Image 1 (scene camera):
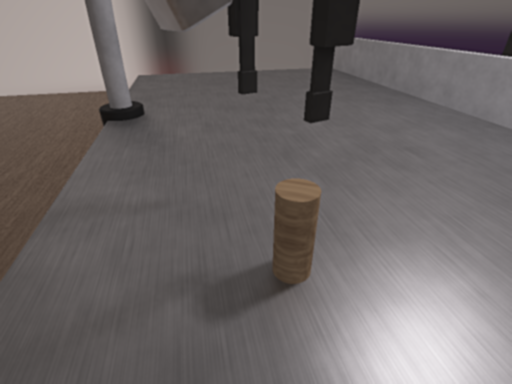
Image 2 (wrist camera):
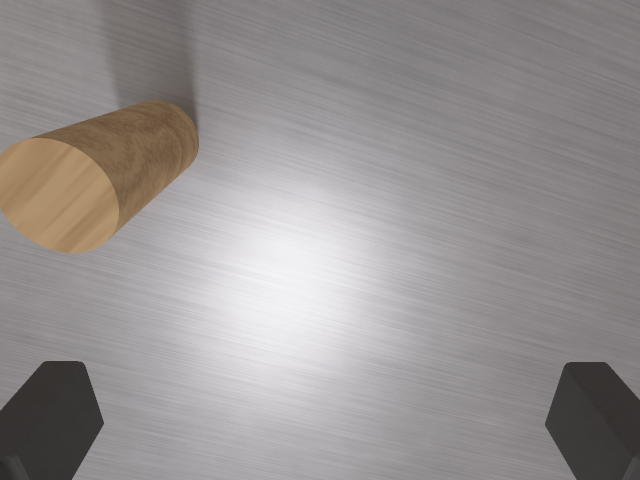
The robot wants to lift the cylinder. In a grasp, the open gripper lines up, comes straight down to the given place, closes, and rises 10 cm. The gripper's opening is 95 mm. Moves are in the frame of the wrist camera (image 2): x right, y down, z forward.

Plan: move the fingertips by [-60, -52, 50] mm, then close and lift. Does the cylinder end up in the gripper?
Yes

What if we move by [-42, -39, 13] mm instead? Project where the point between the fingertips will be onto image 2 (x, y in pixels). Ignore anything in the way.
[148, 212]

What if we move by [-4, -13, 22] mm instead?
[308, 312]
